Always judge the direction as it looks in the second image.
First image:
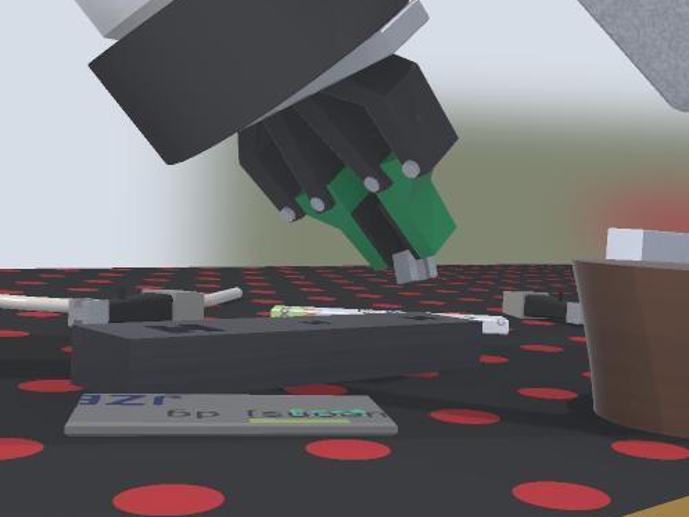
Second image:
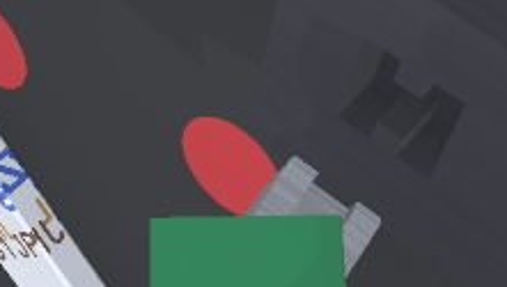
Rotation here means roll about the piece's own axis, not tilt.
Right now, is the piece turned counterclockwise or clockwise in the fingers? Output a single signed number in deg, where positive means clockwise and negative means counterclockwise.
+16

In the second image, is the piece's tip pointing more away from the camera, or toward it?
Away

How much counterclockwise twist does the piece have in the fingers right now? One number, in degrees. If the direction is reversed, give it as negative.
-16
